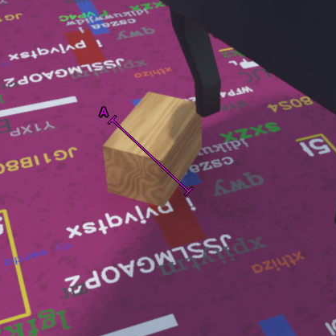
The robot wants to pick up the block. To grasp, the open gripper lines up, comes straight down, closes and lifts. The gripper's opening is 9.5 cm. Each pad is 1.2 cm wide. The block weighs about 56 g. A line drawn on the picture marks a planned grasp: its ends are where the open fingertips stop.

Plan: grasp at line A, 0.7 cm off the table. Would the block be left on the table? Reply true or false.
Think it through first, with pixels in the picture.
Open fingertips: (112, 119) and (188, 191)
Way in: clear.
The fingers overlap it by 3.0 cm from their tips.
Width at the pads: 4.8 cm
Once gripped, the pads press on it about 20° from head-on.
Weight: about 56 g
Center of mass: (155, 147), 0.1 cm horizontally from the middle of where it's gripped
The pads can hold that.
Answer: false
